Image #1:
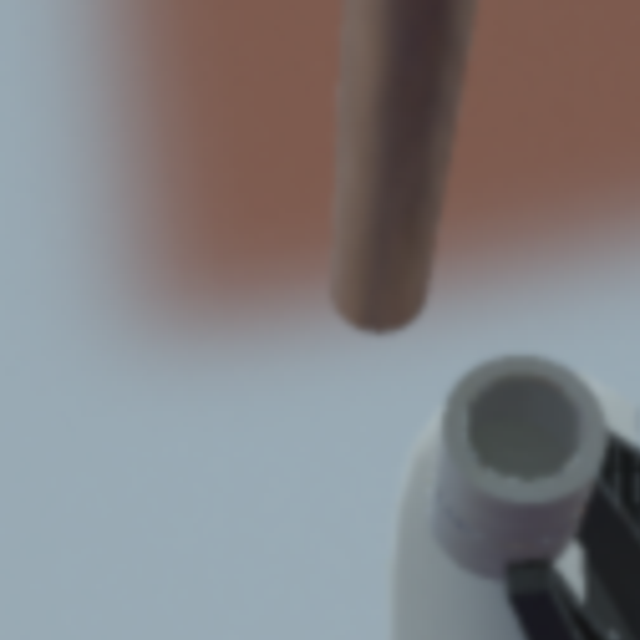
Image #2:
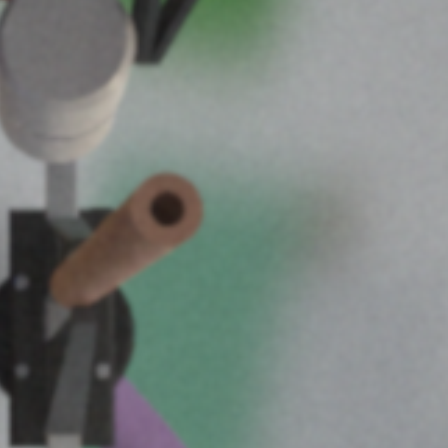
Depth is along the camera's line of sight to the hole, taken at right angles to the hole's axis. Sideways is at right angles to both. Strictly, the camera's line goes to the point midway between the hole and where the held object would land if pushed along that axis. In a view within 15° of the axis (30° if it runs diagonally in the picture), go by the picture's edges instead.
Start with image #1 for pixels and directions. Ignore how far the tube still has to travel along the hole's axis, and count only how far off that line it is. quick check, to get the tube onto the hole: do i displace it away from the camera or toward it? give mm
toward the camera, 16.3 mm

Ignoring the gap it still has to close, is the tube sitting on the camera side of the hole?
No

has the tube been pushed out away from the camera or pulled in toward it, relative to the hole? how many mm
pushed out away from the camera, 16.3 mm

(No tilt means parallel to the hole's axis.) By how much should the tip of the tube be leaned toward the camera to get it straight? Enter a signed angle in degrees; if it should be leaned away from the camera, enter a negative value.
5.8°

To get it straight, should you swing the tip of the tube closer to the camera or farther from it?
closer

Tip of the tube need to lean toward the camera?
Yes

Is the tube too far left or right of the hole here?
left

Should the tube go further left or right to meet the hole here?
right

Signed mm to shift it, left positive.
-21.1 mm
